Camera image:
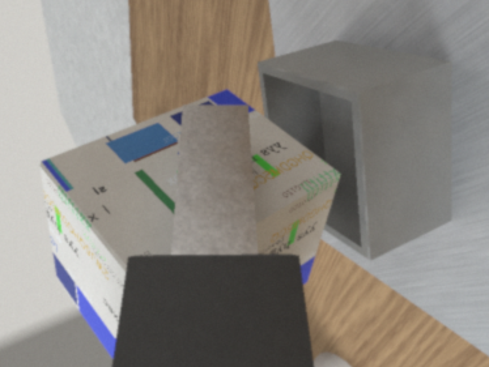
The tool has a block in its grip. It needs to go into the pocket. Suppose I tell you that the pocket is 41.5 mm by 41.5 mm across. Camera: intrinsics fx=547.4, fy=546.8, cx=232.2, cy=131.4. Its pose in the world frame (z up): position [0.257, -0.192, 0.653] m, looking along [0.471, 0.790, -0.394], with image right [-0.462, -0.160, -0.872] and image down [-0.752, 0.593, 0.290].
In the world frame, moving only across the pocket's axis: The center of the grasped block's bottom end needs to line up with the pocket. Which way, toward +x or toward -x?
+x
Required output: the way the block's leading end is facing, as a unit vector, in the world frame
[0.17, 0.12, -0.98]
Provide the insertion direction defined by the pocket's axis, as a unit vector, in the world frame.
[0.00, 0.00, -1.00]
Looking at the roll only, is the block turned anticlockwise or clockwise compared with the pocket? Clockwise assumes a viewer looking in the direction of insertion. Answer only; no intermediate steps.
Clockwise
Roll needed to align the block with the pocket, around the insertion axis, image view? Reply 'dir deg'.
ccw 22
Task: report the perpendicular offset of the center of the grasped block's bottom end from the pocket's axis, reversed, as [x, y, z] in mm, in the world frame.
[6.0, 3.4, 0.0]
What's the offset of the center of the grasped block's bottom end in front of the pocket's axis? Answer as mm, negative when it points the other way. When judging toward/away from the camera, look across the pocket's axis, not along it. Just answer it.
5.6
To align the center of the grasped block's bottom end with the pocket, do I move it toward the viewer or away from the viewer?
Away
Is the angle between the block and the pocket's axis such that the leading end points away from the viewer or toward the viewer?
Away
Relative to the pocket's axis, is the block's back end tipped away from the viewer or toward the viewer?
Toward
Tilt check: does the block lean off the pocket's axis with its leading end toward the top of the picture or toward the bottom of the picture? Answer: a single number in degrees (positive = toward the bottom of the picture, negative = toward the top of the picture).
-6
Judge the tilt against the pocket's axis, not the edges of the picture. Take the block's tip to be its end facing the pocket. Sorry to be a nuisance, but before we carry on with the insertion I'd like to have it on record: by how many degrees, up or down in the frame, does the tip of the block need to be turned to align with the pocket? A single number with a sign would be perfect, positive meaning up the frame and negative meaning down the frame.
-6°
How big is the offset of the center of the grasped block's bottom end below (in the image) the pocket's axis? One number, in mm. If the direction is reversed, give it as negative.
4.0
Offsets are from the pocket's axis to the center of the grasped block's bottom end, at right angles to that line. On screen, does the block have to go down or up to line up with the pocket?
Up
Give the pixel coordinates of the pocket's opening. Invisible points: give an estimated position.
(308, 154)
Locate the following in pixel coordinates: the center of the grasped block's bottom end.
(269, 185)
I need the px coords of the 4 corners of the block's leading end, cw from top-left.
(230, 91), (339, 173), (307, 278), (217, 194)
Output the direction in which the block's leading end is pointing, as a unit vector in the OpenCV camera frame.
[0.76, -0.34, 0.56]
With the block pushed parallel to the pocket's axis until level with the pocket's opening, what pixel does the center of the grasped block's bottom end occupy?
(323, 164)
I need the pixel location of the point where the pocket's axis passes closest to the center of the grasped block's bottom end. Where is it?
(255, 174)
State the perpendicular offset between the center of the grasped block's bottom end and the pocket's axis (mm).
6.9
